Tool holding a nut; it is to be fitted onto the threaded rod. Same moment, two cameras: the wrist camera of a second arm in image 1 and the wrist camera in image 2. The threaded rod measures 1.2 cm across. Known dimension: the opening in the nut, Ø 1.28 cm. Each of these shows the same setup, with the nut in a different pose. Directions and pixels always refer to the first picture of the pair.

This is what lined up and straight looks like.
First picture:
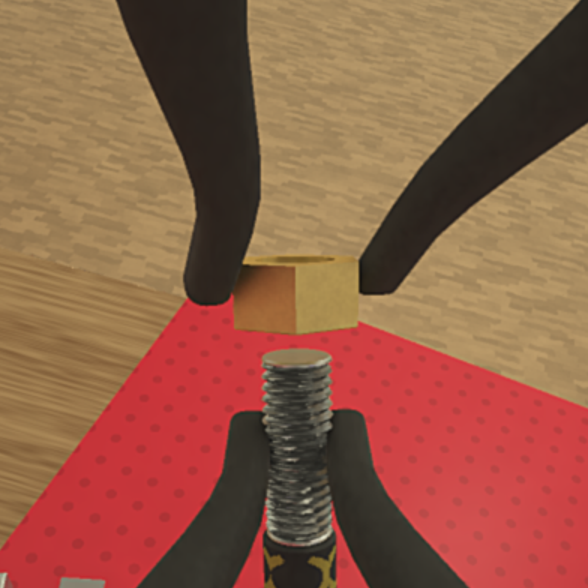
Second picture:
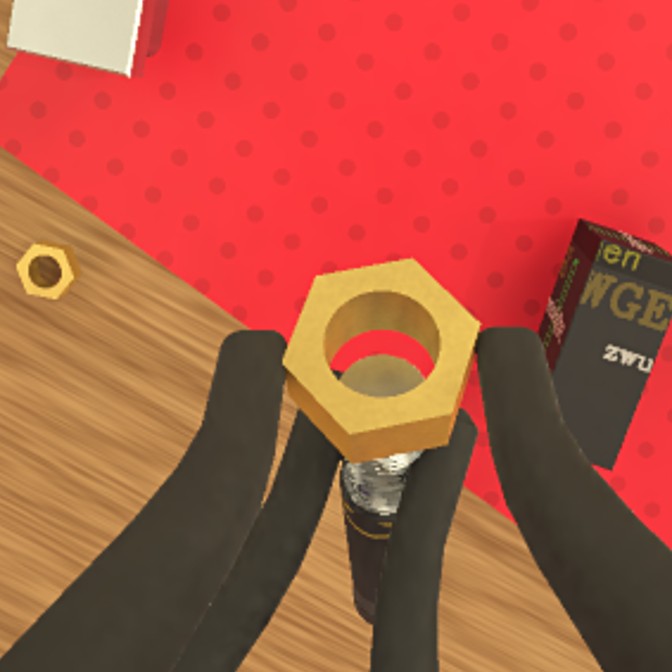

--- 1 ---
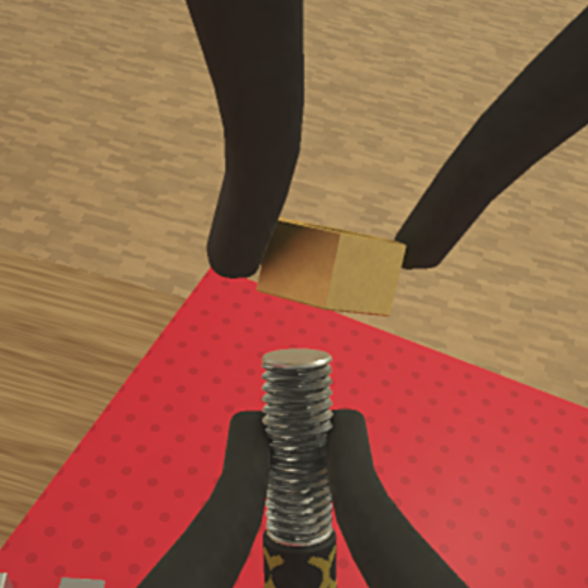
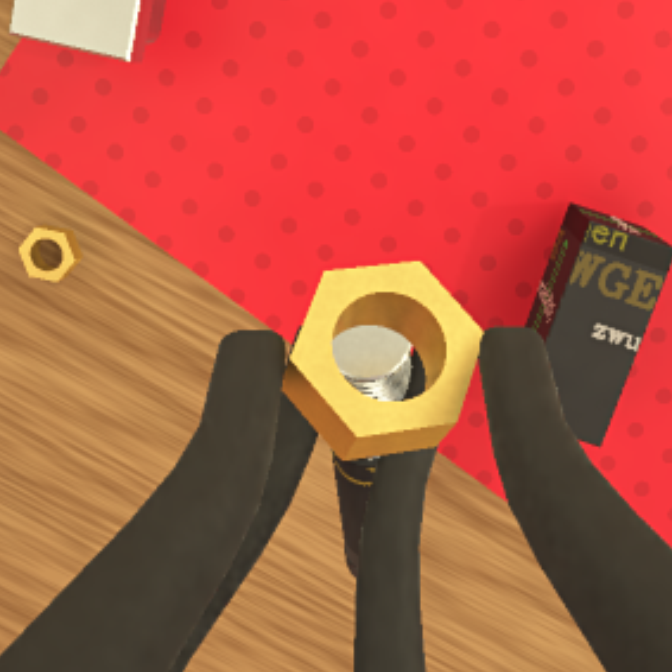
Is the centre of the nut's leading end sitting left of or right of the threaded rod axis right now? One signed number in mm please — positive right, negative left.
4.0
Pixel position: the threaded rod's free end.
(296,355)

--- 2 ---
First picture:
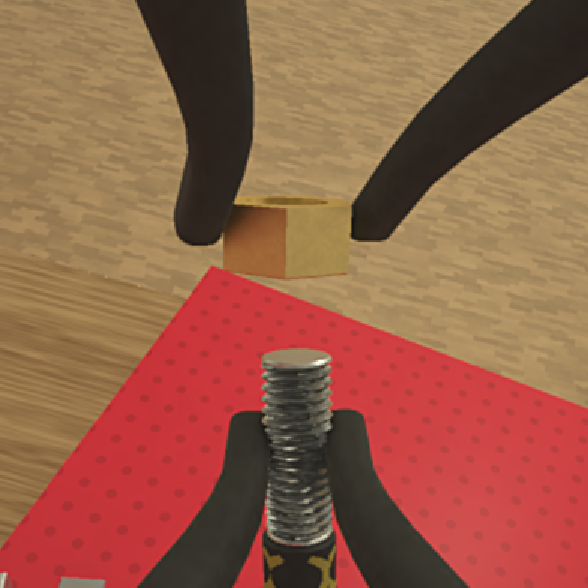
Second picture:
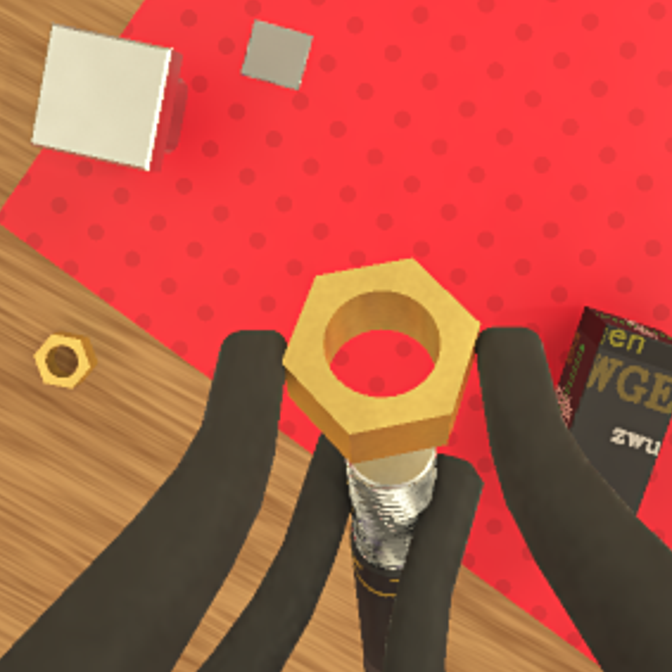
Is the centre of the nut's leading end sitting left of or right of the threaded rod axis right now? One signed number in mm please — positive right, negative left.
-1.4
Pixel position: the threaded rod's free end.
(296,355)

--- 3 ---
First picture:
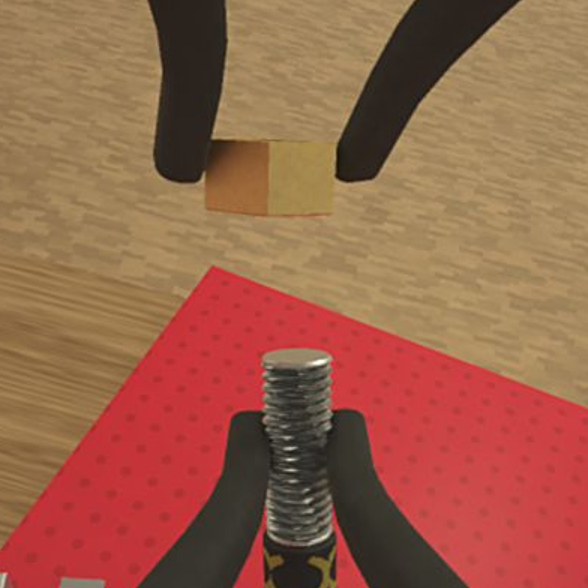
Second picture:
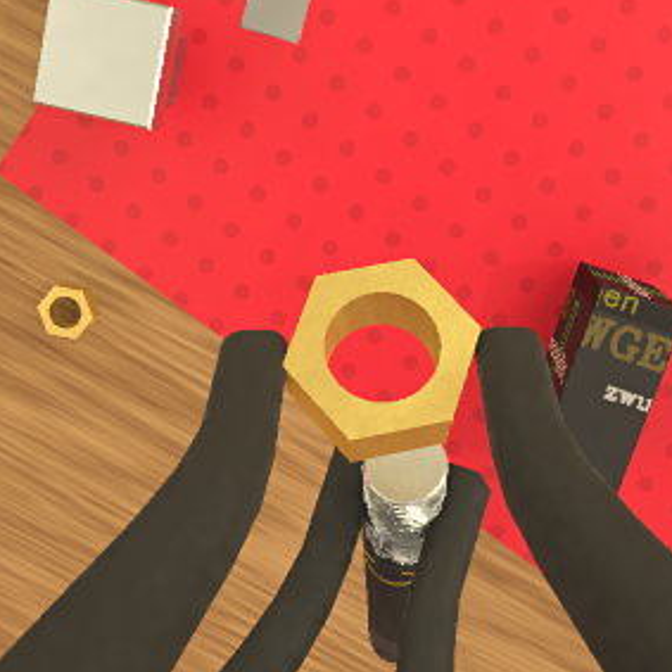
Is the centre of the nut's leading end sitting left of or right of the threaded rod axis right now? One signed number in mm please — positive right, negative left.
-3.8
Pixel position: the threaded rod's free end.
(296,355)
